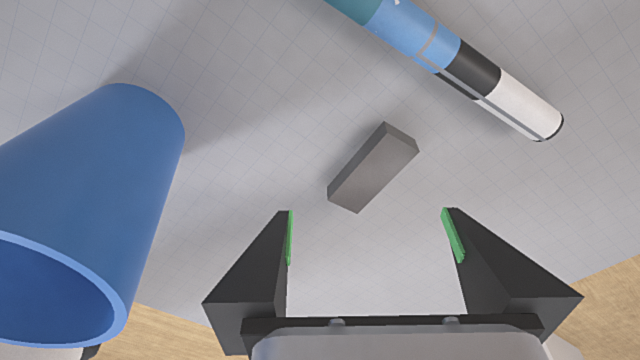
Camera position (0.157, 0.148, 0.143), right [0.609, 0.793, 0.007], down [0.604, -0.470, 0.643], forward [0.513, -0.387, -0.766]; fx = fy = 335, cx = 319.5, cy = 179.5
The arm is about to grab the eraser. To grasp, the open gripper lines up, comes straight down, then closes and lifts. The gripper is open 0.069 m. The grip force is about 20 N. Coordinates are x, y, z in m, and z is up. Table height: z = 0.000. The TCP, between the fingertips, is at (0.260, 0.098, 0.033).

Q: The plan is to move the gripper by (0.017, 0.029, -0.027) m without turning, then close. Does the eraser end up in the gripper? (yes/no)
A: no

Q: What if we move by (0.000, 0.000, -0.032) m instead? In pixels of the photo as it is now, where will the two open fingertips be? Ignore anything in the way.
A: (296, 171) and (424, 169)

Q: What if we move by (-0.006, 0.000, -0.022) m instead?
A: (287, 176) and (423, 173)

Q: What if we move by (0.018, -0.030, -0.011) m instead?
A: (273, 241) and (397, 239)
